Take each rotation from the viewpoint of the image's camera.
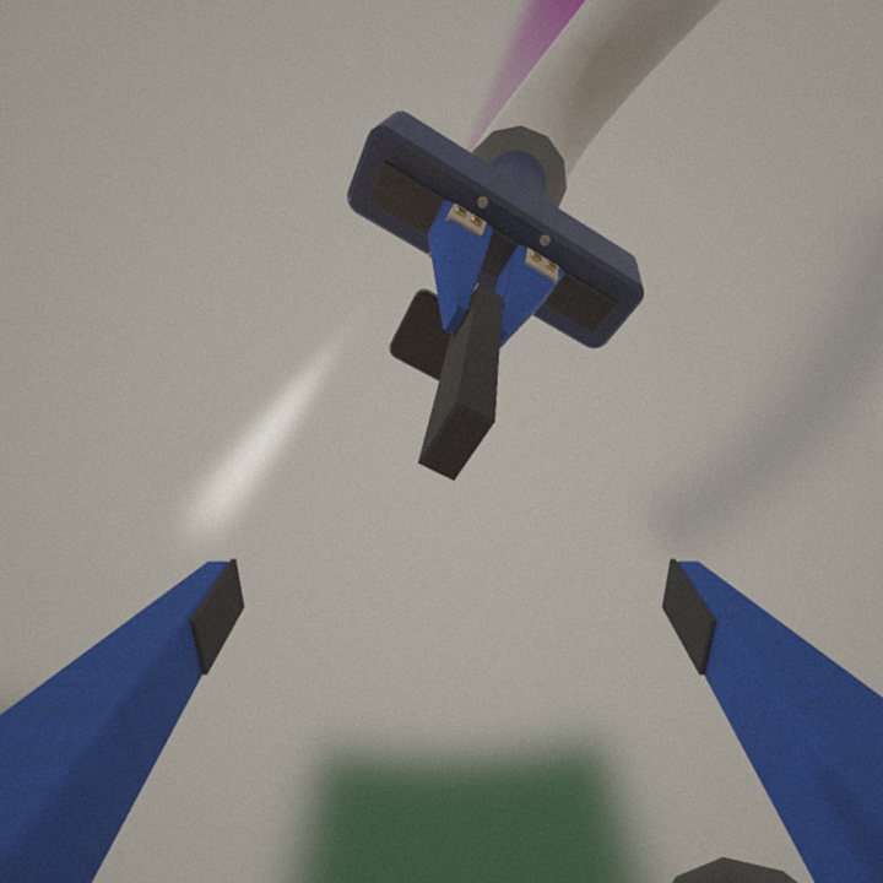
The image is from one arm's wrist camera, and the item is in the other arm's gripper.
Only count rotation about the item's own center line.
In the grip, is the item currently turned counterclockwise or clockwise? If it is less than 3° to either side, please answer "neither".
neither
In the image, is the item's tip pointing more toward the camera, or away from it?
Toward
